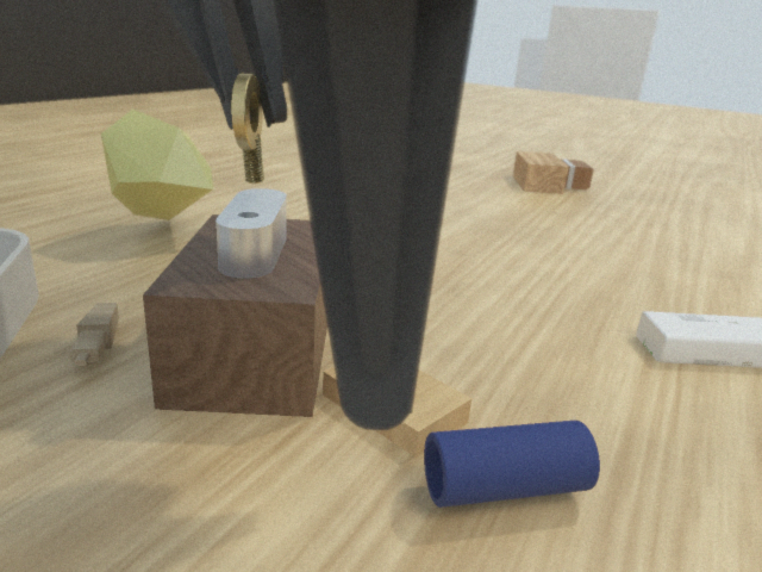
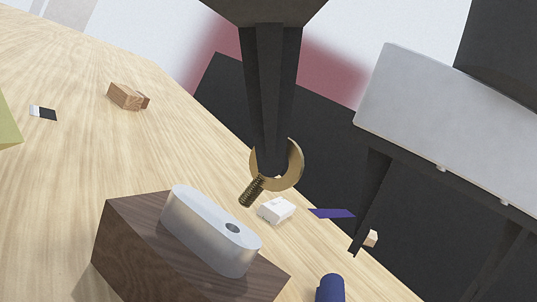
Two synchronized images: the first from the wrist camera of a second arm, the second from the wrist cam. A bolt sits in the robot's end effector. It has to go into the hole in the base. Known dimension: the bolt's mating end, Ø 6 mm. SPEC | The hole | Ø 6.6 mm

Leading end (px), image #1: [254, 180]
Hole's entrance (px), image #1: [248, 214]
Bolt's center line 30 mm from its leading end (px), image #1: [245, 81]
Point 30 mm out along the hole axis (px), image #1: [245, 116]
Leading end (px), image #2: [243, 203]
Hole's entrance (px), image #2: [232, 227]
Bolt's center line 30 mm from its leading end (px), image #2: [290, 144]
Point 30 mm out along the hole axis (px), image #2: [267, 163]
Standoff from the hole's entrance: 10.7 mm
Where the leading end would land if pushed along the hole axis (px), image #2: [231, 224]
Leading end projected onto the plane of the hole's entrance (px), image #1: [255, 213]
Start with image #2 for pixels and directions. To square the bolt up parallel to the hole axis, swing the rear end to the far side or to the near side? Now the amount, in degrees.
Far side, 6 degrees
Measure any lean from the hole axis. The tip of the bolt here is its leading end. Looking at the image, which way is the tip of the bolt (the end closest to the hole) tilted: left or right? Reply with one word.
left
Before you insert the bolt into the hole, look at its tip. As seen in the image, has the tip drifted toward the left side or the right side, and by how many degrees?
The left side, 10 degrees
